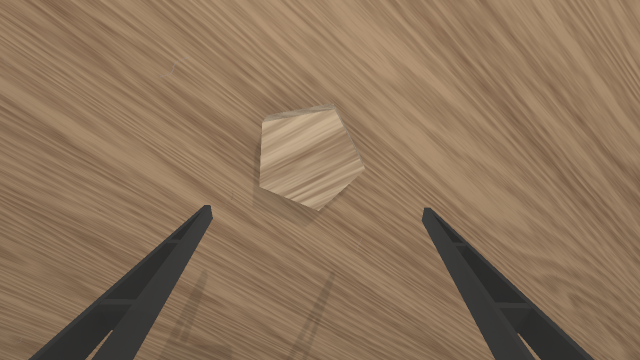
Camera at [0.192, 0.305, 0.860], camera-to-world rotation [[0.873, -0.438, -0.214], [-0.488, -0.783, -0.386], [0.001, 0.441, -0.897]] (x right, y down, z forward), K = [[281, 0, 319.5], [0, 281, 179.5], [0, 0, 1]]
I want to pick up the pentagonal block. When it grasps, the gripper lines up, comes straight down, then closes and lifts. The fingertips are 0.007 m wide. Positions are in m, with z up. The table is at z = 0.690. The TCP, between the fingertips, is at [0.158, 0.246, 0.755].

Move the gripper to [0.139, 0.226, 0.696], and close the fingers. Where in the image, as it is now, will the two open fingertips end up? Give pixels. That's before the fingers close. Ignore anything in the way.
[239, 198] and [377, 199]

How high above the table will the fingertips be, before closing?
0.006 m

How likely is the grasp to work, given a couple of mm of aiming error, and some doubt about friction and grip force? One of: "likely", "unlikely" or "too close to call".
unlikely
